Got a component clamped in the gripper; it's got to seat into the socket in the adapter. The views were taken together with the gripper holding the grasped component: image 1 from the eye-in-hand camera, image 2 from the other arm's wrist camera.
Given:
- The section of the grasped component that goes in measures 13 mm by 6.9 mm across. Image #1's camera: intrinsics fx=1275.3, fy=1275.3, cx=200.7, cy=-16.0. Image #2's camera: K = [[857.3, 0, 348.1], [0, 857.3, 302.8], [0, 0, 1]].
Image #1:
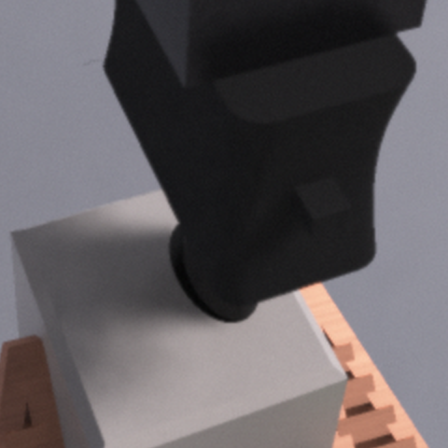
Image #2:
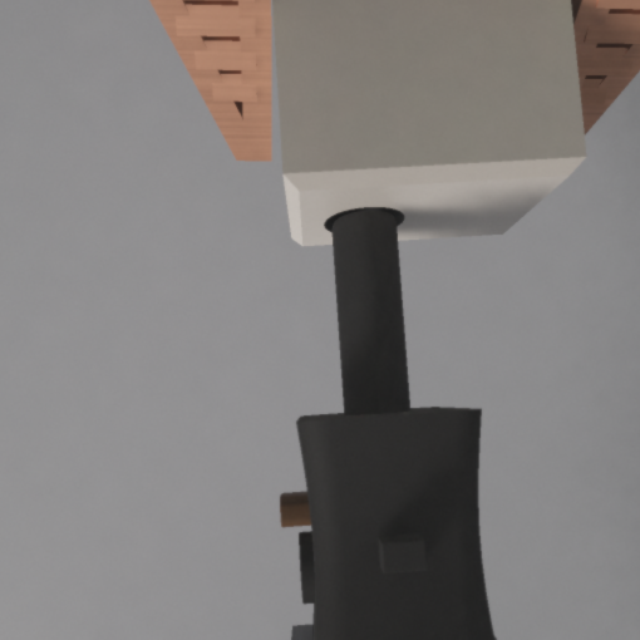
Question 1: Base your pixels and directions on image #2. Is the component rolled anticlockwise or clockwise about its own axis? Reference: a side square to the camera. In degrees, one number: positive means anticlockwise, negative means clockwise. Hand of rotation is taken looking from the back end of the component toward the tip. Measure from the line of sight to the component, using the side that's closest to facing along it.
-4
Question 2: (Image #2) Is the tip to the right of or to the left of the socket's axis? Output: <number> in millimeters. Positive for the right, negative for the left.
0
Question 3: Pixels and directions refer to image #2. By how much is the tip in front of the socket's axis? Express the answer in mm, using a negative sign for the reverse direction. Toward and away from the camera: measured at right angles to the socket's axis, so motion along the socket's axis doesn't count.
1
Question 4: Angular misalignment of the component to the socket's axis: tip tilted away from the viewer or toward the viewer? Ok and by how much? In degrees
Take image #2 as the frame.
0°
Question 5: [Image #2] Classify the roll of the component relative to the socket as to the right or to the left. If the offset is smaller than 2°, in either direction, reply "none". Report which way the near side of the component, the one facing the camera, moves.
none
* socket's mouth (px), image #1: [213, 267]
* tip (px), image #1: [219, 273]
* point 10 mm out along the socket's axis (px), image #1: [218, 209]
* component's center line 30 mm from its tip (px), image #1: [237, 78]
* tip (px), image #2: [363, 223]
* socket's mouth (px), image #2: [364, 222]
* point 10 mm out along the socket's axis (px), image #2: [370, 314]
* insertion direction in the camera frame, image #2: [-0.07, -0.99, 0.11]
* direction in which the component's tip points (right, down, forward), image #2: [-0.07, -0.99, 0.11]
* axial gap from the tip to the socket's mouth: 0 mm
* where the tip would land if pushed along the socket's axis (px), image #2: [363, 220]
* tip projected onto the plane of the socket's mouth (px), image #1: [219, 275]
